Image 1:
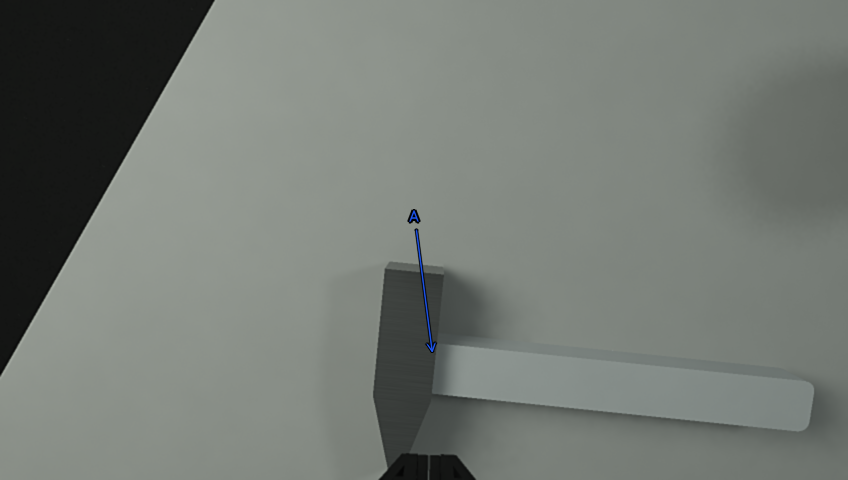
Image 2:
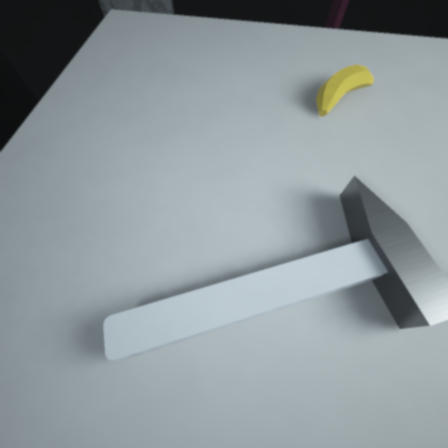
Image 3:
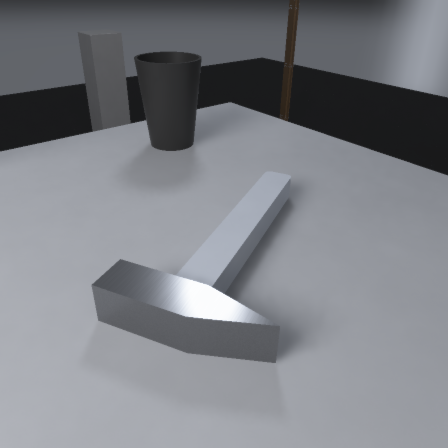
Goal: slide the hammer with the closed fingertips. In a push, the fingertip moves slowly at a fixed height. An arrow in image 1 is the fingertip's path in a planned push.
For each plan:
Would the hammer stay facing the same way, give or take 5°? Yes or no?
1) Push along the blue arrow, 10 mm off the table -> Yes
